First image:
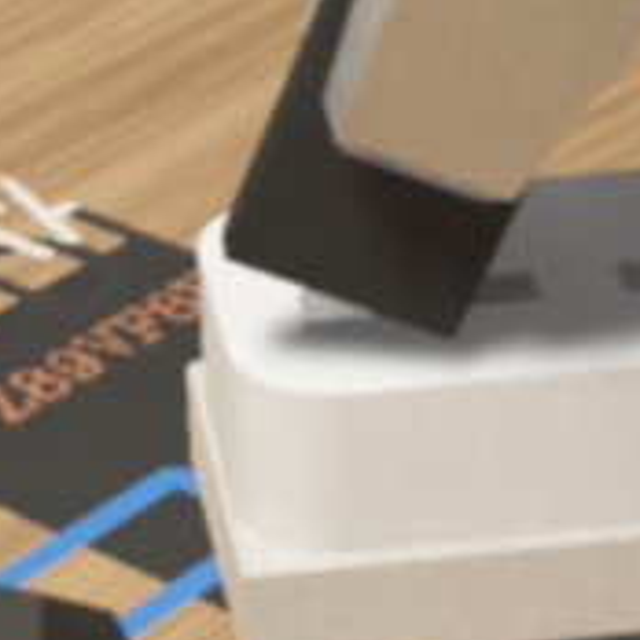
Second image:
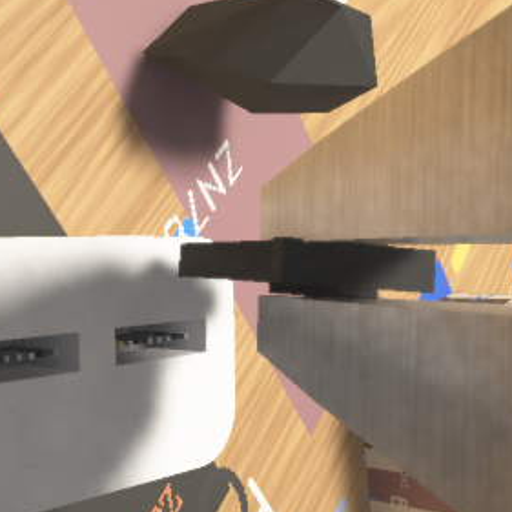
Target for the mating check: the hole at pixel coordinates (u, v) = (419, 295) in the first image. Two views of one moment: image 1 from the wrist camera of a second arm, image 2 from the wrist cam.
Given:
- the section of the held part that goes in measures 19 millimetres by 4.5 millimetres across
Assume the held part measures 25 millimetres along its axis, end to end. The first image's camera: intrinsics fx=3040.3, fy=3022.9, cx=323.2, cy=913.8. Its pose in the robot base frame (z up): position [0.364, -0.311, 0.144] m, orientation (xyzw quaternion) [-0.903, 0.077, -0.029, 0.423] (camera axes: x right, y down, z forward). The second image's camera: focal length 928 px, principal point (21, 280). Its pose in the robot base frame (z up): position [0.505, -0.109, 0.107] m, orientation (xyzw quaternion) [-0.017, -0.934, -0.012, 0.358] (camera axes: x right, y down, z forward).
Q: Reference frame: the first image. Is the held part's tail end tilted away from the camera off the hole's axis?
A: yes
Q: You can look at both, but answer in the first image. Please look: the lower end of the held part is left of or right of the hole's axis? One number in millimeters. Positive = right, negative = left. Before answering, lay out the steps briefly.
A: Leading end at (336, 289), hole at (419, 295)
Gap along the axis ≈ 6.8 mm
Pushed straight in, it lands at (337, 368)
Its miss has a component of 82.5 px left
Scale that way ≈ 12.7 px/mm
Offset = 82.5 / 12.7 = 6.5 mm
So: -6.5
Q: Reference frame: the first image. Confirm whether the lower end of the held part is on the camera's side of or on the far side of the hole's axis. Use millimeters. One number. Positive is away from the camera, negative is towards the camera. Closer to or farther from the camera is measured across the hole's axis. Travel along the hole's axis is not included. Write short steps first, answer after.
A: The first image: leading end at (336, 289), hole at (419, 295)
The second image: leading end at (239, 264), hole at (163, 340)
Let g be the gap along the axis, d the offset away from the first image's camera, and s the offset to the right in the first image
s ≈ -6.5 mm
In the first image it looks 0.4 mm out along the axis: 0.88 g + 0.47 d + 0.01 s = 0.4
In the second image it looks -11.2 mm across the axis (down is positive): 1.0 d - 0.05 s = -11.2
Solving: g = 6.7 mm, d = -11.5 mm
So: -11.5
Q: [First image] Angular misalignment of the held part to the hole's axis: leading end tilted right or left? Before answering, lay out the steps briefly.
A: Leading end at (336, 289)
10 mm back along its center line: (388, 174)
If it were straight, that would be at (334, 168)
The difference has a component of 53.8 px right
At about 13.53 px/mm, that's 53.8 / 13.53 = 4.0 mm
Its tail end leans asin(4.0 / 10) = 24° that way, so its leading end points left
So: left
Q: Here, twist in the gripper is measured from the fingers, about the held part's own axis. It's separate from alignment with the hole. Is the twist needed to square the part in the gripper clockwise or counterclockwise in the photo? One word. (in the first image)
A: counterclockwise
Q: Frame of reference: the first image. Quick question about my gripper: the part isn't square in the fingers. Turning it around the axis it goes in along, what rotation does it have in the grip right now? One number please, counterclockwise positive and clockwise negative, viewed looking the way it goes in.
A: -3°
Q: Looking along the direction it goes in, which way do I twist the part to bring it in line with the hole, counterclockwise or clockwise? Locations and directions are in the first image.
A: Twist it 5° counterclockwise.
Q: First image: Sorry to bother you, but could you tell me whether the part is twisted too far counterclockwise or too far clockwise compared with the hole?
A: Clockwise
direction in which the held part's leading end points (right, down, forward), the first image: [-0.39, 0.75, 0.54]
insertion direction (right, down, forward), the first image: [0.01, 0.77, 0.64]
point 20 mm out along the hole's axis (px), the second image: (292, 350)
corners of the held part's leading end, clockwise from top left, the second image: (179, 243), (300, 253), (297, 285), (176, 276)
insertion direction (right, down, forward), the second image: [-0.67, -0.01, 0.74]
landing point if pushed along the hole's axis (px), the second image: (199, 264)
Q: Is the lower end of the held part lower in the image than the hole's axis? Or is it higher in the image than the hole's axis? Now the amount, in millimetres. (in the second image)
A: 10.8 mm higher
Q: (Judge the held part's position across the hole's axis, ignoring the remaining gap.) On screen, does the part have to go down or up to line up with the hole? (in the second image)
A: Down
